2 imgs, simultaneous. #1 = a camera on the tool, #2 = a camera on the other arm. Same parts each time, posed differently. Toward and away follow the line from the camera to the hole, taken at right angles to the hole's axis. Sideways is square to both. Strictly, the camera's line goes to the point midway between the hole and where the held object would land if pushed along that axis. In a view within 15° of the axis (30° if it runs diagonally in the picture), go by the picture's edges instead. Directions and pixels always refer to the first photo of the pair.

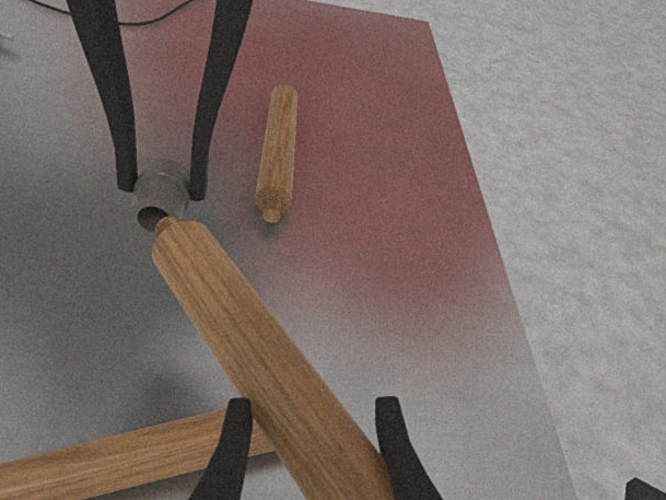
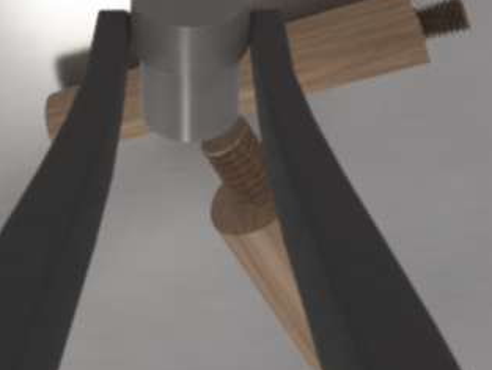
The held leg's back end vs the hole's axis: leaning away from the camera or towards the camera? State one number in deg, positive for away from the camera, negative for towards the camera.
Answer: -15.3

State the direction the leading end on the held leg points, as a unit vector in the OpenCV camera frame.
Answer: [-0.53, -0.54, 0.66]

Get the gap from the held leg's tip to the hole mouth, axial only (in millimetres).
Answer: 5 mm

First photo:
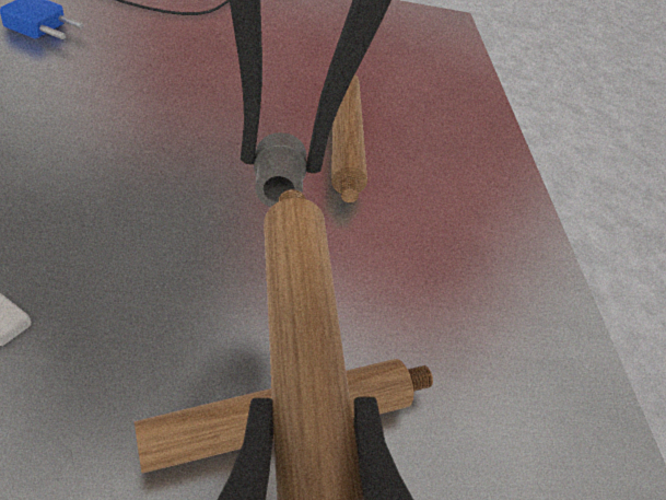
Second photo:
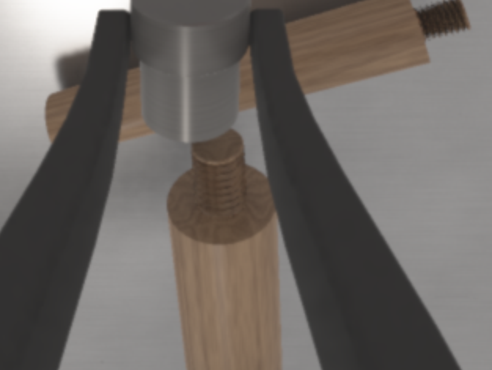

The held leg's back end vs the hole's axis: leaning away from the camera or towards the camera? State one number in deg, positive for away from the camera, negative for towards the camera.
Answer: -0.4

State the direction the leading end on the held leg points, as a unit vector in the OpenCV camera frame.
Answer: [-0.08, -0.66, 0.75]

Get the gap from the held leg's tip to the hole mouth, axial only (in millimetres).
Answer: 7 mm

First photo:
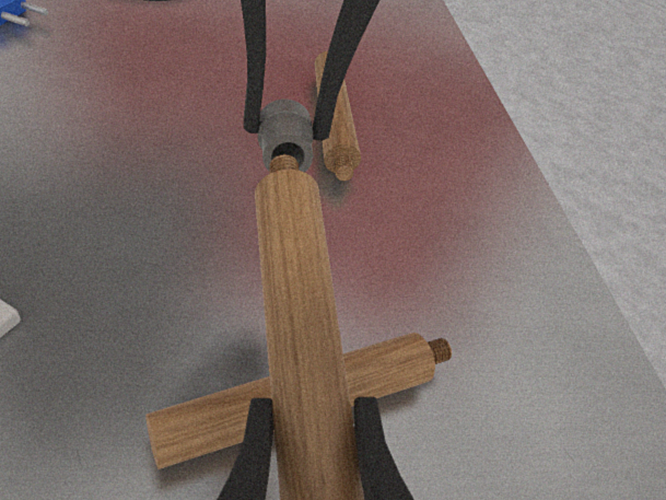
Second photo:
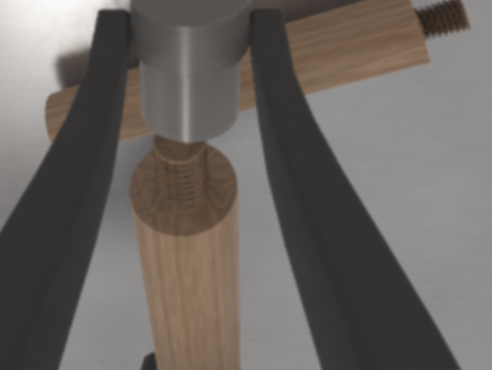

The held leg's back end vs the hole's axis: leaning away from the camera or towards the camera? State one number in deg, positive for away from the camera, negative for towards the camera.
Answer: +11.0

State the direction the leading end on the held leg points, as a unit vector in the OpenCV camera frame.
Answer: [-0.11, -0.78, 0.61]

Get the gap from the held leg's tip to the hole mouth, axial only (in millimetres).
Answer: 6 mm

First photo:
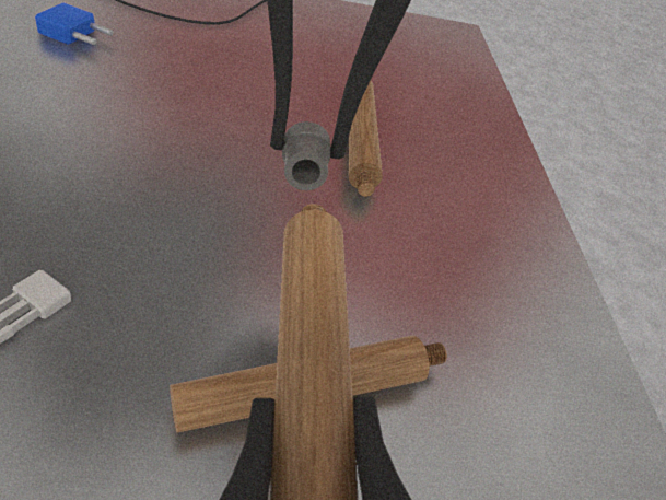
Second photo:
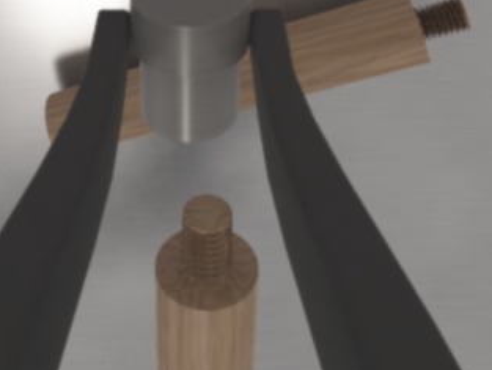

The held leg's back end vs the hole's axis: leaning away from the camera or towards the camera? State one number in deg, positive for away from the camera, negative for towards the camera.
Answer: -2.7

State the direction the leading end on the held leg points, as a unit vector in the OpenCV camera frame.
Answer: [0.00, -0.60, 0.80]

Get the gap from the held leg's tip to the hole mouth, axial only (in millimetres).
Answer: 26 mm

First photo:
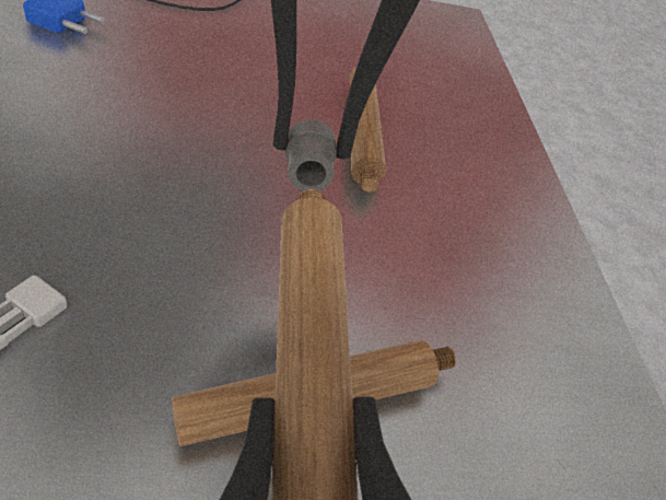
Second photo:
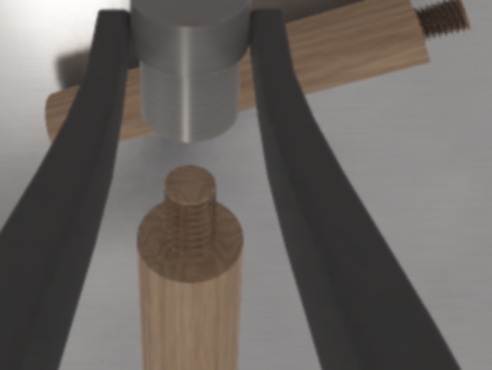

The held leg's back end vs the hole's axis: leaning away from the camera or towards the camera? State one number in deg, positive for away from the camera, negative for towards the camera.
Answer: 0.0

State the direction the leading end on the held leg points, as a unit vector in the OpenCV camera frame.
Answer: [-0.01, -0.66, 0.75]

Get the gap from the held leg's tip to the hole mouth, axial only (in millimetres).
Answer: 17 mm
